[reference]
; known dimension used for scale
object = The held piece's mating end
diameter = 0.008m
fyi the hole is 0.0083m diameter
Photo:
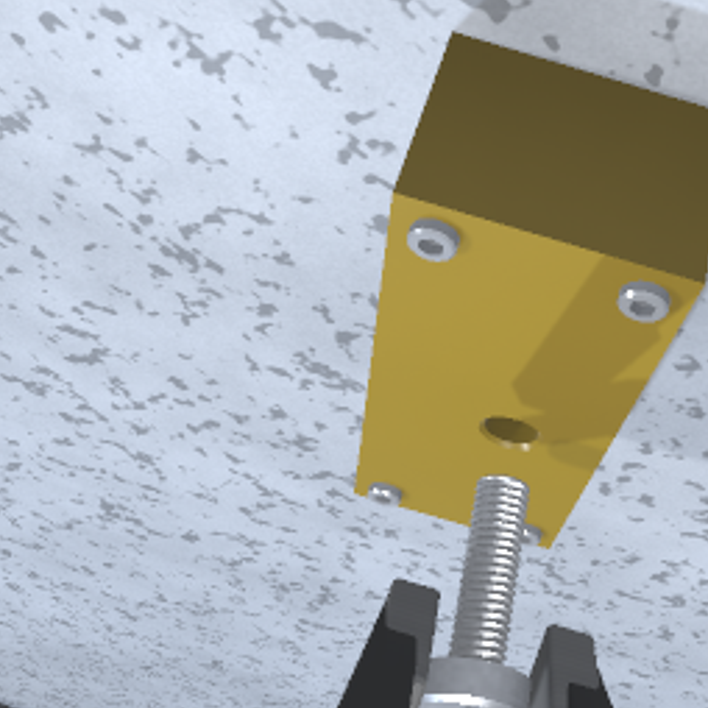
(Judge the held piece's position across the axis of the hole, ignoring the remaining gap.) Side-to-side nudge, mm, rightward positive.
-0.9 mm

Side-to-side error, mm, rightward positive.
0.9 mm

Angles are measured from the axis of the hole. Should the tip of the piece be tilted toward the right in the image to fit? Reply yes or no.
yes
